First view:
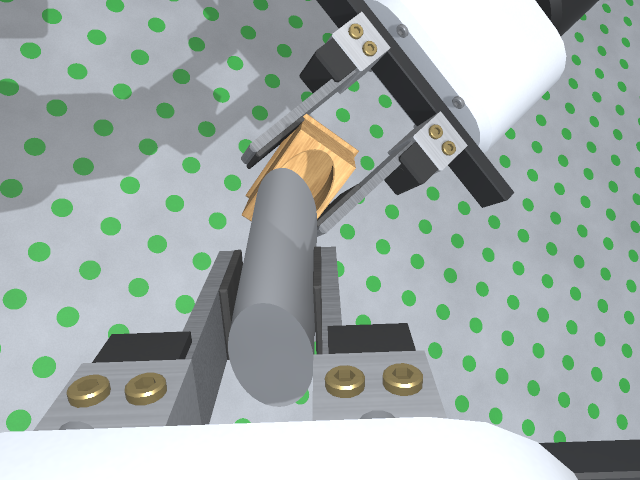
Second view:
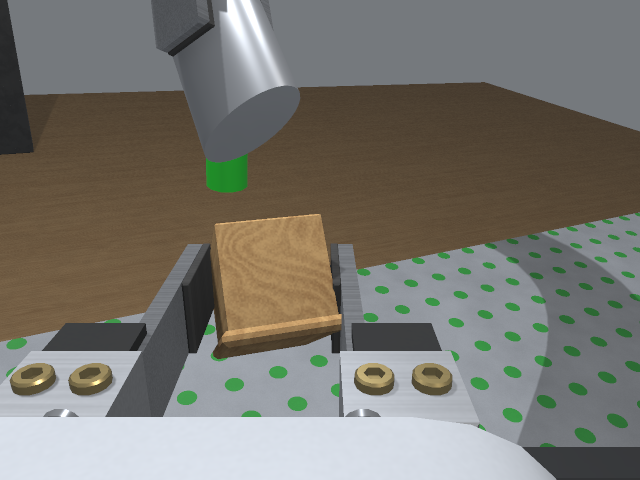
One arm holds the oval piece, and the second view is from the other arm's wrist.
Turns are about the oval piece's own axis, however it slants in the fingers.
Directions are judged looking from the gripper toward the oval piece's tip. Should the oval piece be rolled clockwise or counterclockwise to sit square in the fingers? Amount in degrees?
clockwise, 1°
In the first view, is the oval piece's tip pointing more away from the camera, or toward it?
away
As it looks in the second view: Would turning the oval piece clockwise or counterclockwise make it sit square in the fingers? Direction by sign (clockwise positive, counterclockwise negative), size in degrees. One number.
-1
